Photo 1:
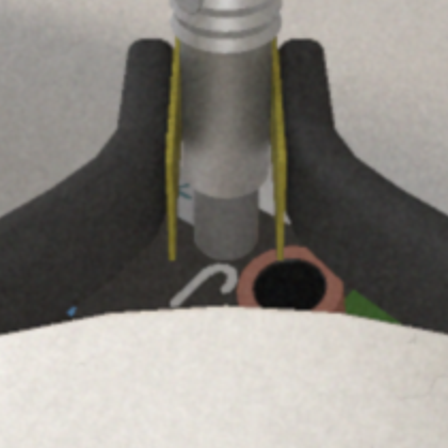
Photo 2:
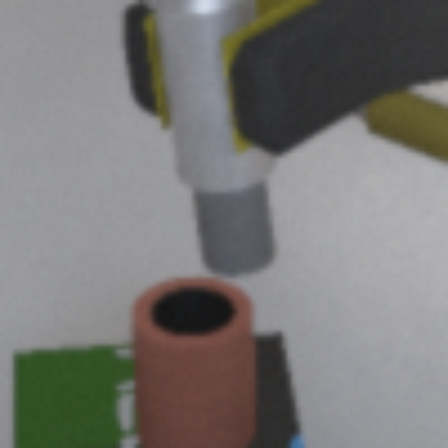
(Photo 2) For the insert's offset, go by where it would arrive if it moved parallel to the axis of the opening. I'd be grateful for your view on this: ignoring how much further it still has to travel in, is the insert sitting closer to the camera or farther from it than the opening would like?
closer

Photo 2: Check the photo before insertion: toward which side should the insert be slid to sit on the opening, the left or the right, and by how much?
The left, 5.7 mm

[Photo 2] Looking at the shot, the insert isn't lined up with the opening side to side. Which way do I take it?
Left

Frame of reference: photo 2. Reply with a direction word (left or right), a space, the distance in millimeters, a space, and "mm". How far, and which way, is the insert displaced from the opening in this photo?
right 5.7 mm

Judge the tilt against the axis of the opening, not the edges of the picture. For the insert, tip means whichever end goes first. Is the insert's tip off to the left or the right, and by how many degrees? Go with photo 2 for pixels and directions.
The right, 6°

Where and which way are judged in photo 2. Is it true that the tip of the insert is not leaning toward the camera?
No

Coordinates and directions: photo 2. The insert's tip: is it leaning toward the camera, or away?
toward
